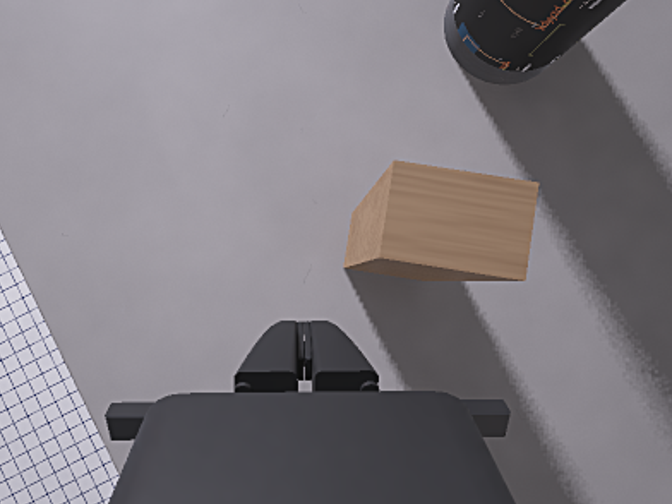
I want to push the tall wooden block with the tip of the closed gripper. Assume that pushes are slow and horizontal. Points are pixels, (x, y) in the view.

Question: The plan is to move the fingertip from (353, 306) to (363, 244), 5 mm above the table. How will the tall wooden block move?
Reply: It slides, and turns clockwise by about 20° (seen from above).
